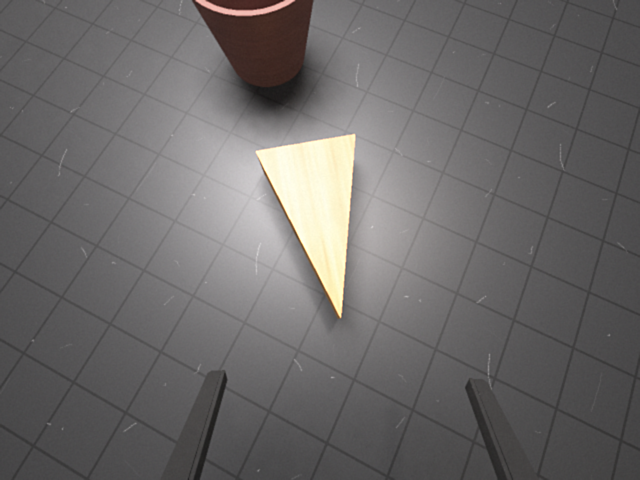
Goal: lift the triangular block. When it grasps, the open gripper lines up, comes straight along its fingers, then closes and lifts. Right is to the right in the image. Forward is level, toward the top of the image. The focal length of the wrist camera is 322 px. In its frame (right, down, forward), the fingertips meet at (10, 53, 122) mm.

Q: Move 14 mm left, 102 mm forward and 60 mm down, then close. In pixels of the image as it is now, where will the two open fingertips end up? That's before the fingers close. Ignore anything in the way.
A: (242, 188) and (384, 192)

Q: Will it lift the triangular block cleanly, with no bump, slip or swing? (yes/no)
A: yes

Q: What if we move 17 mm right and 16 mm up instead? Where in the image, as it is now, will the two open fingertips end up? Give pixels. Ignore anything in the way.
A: (264, 382) and (541, 391)

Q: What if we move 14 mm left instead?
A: (191, 374) and (430, 382)

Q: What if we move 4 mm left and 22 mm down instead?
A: (231, 366) and (435, 373)

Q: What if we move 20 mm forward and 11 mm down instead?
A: (237, 319) and (449, 326)
